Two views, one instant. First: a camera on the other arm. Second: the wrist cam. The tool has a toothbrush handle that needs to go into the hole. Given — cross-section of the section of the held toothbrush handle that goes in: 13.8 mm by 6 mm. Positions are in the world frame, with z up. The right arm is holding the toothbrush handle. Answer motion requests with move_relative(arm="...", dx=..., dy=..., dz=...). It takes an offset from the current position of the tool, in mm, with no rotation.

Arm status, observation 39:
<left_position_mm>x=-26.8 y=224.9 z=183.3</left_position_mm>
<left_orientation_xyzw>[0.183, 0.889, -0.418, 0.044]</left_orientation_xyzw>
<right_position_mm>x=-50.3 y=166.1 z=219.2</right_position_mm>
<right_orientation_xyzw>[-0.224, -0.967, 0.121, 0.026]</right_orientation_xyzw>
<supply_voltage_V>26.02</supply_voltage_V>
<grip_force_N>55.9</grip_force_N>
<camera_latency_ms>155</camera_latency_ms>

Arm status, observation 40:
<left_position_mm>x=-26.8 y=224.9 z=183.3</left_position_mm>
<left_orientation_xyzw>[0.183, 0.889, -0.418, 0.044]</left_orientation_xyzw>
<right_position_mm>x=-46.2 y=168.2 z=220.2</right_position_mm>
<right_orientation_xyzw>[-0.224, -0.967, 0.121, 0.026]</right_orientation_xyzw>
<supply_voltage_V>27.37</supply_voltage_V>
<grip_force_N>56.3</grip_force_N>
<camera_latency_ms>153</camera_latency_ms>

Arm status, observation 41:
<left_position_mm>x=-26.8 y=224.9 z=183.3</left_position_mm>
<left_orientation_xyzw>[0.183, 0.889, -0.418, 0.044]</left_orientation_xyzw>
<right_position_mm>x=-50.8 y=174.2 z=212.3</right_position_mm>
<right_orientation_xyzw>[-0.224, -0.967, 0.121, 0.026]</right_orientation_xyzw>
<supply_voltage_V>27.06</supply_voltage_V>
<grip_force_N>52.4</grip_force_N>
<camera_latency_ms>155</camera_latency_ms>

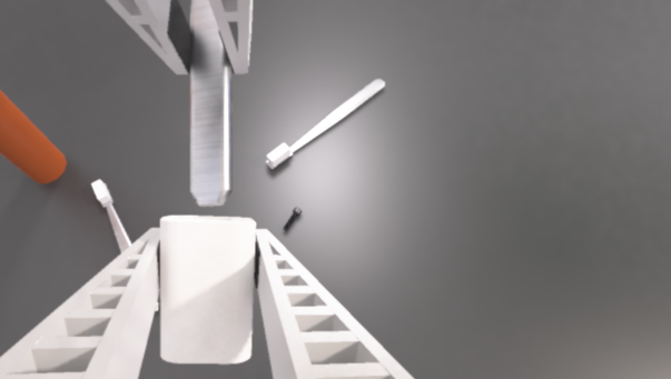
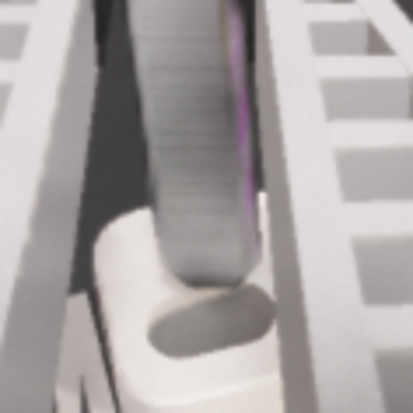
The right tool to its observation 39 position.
move_relative(arm="right", dx=0.5, dy=-8.1, dz=6.9)
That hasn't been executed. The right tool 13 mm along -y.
move_relative(arm="right", dx=0.0, dy=-13.0, dz=0.0)
